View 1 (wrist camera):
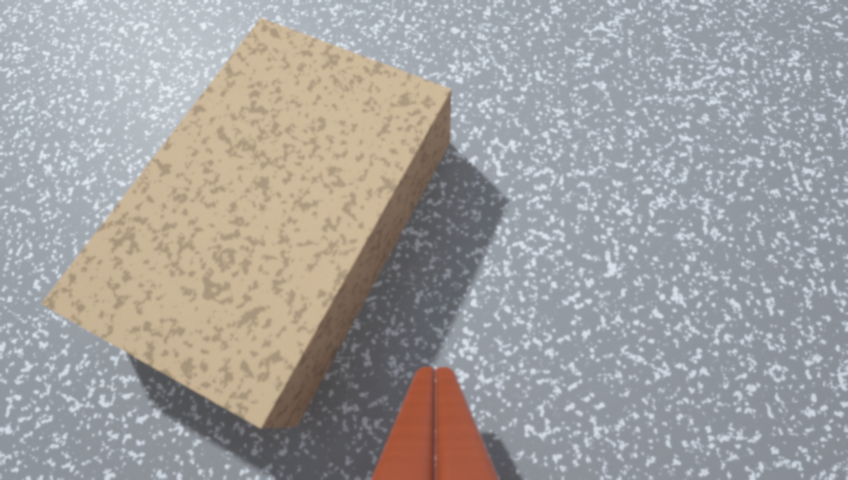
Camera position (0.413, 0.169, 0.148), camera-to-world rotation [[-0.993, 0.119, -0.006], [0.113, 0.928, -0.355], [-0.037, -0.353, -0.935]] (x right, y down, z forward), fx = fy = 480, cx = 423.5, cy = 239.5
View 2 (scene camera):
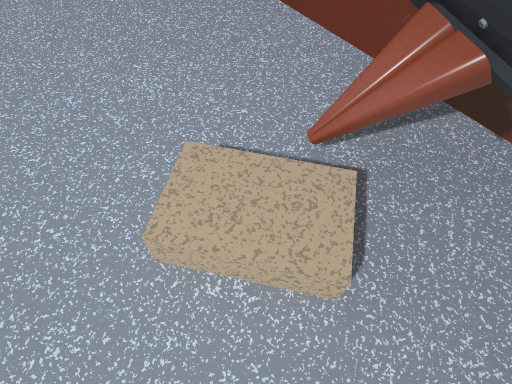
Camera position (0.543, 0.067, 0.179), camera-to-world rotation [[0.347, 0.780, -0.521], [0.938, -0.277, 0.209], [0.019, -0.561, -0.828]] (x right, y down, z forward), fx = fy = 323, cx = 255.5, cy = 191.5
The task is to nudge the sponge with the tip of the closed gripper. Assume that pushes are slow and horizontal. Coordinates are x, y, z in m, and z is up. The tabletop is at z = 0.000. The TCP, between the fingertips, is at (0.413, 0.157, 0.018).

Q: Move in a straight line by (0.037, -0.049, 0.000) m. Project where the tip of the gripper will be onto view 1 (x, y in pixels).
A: (291, 219)

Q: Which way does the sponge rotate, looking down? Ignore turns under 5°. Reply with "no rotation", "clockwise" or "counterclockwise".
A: no rotation
